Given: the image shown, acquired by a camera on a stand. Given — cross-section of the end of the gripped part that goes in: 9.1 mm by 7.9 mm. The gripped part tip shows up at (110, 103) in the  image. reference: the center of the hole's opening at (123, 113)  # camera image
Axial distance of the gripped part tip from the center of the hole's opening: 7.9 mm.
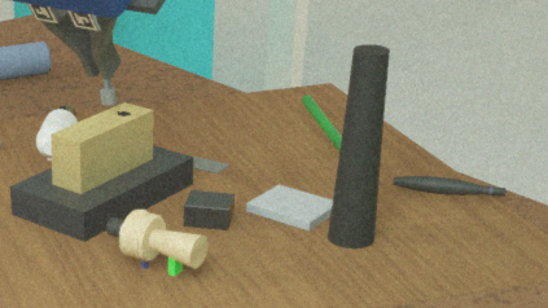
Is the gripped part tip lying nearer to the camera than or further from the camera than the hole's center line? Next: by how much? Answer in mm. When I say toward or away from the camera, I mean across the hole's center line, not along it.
Can't tell exactly from this view: probably between 10.0 mm nearer and 1.0 mm further. A closer look or another angle would help.

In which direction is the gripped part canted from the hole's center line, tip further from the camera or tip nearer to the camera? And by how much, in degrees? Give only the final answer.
nearer, 7 deg

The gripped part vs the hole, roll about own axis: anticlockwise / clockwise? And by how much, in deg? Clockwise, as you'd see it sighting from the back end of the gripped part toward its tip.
Unclear from this view: probably between 3 deg anticlockwise and 43 deg anticlockwise. I'd look again from closer, or from another side.

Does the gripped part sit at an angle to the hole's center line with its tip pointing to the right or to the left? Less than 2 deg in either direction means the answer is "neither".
right
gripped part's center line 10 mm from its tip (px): (108, 87)
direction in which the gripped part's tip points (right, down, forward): [0.16, 0.91, 0.38]
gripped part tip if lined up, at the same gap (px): (123, 101)
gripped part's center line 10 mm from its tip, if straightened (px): (110, 88)
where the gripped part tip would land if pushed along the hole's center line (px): (110, 116)
